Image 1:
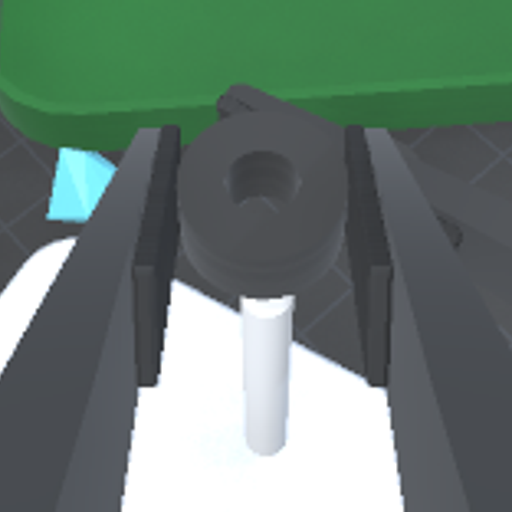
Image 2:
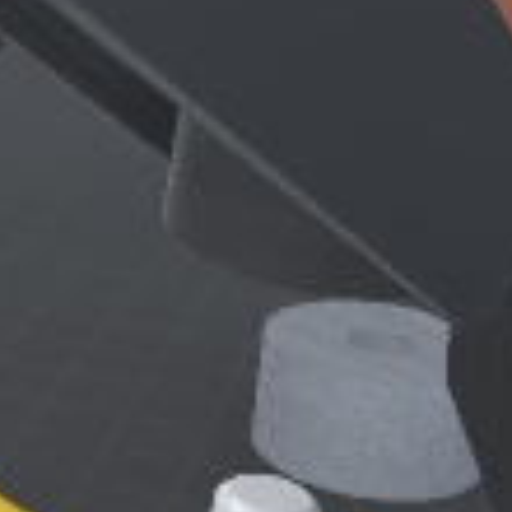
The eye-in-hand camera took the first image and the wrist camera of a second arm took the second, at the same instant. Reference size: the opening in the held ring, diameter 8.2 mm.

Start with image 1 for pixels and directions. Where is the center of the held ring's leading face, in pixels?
(262, 226)

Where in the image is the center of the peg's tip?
(267, 290)

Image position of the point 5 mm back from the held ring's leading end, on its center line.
(262, 204)

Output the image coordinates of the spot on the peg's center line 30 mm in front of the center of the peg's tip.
(268, 164)

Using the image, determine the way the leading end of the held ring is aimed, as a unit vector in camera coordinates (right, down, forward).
[0.00, 0.59, 0.80]

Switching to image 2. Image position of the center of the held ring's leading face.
(312, 246)

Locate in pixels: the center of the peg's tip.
(269, 493)

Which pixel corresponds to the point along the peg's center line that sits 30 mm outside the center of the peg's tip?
(359, 39)

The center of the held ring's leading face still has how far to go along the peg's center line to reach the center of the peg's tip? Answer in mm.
16.5 mm

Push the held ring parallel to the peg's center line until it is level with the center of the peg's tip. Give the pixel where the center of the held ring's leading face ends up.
(264, 489)

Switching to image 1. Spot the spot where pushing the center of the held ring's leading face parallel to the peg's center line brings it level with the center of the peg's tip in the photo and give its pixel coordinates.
(262, 290)
